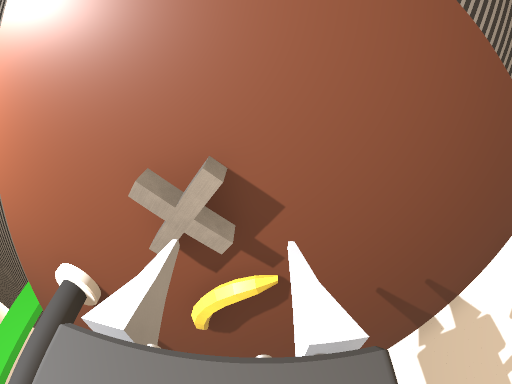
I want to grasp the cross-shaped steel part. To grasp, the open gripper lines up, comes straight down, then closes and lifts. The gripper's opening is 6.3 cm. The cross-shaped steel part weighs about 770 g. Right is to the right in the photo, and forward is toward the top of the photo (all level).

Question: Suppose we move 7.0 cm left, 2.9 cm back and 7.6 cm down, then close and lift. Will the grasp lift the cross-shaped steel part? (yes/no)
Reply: no
